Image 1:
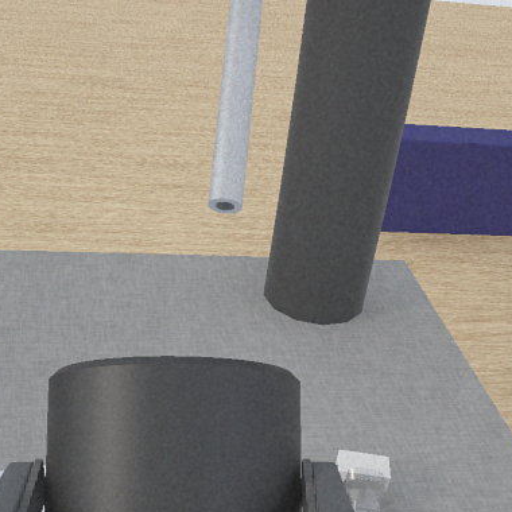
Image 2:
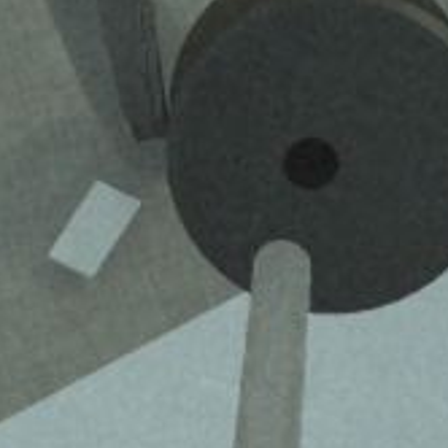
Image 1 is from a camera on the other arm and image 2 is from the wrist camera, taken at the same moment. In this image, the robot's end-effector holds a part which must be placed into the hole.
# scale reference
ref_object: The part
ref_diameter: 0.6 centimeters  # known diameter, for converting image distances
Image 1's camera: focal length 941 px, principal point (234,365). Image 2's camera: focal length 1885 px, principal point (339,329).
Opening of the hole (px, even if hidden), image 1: (194,375)
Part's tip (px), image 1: (225,206)
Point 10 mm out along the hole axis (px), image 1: (194,316)
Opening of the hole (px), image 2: (310,163)
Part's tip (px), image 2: (282,266)
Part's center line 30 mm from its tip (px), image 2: (270,407)
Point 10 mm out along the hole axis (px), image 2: (315,187)
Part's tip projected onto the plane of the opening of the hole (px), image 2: (272,187)
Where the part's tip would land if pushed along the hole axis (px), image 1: (224,377)

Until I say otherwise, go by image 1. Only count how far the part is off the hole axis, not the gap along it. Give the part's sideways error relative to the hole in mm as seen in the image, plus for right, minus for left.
+5 mm

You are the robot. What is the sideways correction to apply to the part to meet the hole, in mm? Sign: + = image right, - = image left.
-5 mm

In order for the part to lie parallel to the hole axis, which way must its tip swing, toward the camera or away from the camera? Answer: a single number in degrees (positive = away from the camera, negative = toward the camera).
6

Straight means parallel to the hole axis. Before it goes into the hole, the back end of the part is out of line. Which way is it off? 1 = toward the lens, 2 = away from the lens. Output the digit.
2

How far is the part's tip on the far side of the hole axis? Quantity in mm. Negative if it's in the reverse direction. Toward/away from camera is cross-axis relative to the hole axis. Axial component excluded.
2
